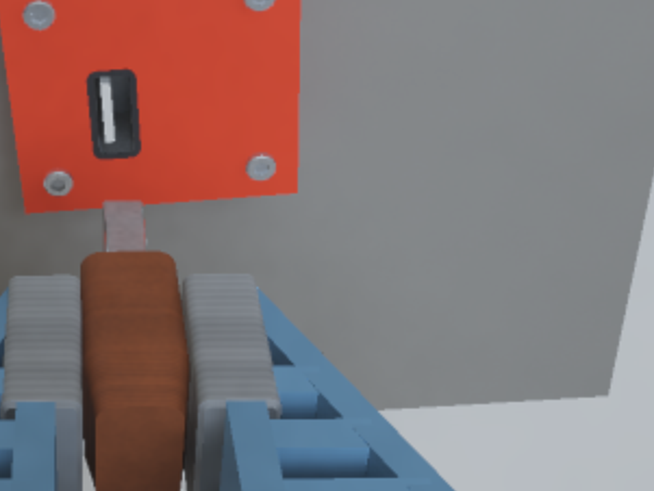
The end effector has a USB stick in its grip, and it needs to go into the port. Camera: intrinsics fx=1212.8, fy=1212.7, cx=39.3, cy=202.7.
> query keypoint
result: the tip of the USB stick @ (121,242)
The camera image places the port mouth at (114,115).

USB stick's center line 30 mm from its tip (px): (136,422)
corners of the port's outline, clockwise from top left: (93,78), (128,75), (134,151), (100,154)
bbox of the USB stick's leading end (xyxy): [102, 199, 142, 283]
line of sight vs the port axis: 30°
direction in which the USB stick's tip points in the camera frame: [0.01, -0.55, 0.83]
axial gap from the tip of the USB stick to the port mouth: 34.9 mm
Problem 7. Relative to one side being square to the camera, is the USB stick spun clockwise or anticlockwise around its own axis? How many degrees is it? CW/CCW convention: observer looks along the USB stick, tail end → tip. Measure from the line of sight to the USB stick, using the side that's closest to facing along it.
clockwise, 4°
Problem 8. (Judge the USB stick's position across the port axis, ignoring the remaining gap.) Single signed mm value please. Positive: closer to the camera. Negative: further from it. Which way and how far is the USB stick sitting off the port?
2.7
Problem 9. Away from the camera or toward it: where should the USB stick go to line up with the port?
Away from it
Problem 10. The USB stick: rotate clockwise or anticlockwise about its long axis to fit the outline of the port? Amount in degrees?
anticlockwise, 5°
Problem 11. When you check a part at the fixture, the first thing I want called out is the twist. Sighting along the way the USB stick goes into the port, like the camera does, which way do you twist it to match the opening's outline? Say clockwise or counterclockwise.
counterclockwise
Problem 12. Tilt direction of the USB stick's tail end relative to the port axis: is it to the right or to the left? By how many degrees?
right, 1°
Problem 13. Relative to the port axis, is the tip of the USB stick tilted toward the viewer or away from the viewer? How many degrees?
0°
